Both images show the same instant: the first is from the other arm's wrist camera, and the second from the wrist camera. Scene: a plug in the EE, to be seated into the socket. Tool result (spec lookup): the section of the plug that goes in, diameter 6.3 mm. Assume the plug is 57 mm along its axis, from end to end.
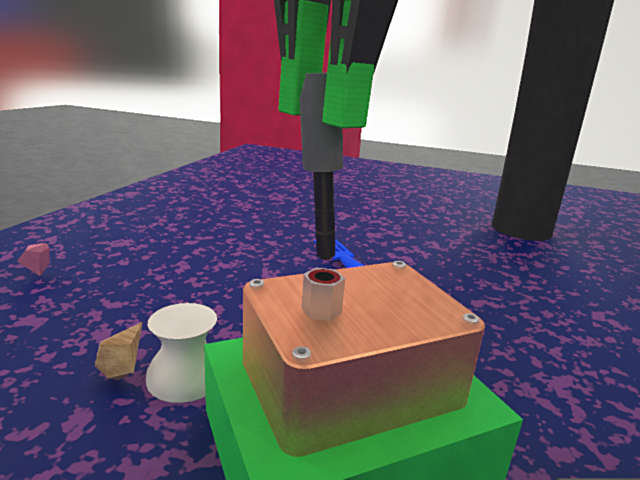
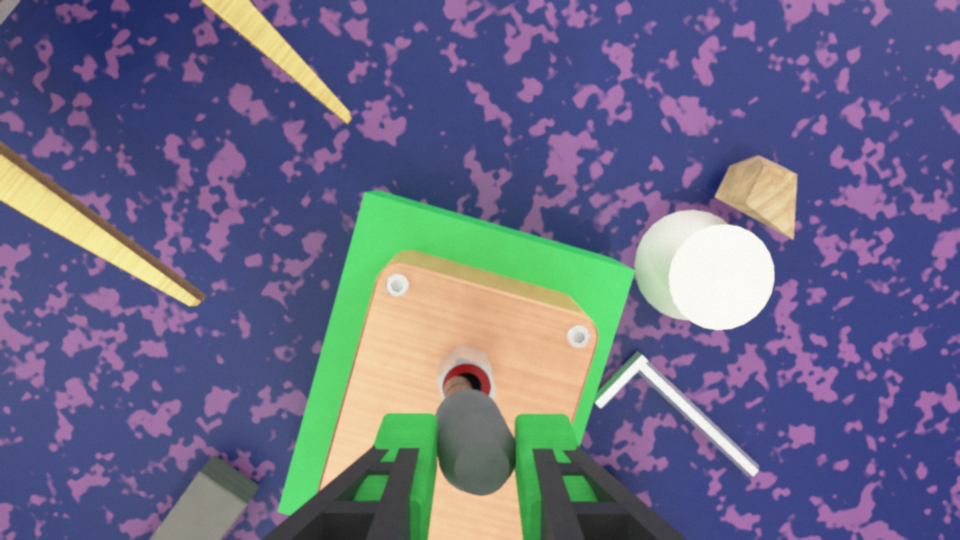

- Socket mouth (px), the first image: (324, 276)
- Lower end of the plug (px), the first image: (326, 257)
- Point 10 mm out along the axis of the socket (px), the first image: (326, 249)
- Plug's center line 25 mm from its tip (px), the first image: (323, 183)
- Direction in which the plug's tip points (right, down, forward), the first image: [0.04, 0.93, 0.37]
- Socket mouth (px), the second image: (466, 386)
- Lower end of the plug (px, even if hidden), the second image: (457, 389)
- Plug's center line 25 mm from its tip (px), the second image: (466, 416)
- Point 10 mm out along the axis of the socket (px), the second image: (466, 399)
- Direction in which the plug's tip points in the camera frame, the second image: [-0.09, -0.04, 0.99]
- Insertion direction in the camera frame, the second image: [-0.02, -0.12, 0.99]
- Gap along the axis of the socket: 8 mm
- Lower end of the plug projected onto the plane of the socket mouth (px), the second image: (457, 379)
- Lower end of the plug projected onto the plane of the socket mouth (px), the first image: (324, 279)
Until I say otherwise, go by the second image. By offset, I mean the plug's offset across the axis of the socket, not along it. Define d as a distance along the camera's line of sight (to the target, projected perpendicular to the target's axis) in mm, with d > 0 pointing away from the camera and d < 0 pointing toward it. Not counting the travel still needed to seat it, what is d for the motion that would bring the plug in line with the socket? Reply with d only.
2
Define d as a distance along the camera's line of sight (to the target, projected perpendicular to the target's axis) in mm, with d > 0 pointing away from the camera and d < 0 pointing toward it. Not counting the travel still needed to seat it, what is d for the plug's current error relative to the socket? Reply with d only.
-2
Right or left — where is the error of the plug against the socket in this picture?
Left
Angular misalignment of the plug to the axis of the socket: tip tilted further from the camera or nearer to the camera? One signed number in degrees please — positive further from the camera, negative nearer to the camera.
4
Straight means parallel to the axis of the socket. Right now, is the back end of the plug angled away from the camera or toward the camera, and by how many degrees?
Toward the camera, 4 degrees
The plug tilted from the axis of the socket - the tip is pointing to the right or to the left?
Left
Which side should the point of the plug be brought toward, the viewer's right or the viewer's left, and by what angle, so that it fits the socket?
The viewer's right, 4°
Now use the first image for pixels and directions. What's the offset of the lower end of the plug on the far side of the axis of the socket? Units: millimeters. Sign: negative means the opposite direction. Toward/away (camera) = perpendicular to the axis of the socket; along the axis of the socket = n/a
-3
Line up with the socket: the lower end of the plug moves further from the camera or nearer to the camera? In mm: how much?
3 mm further
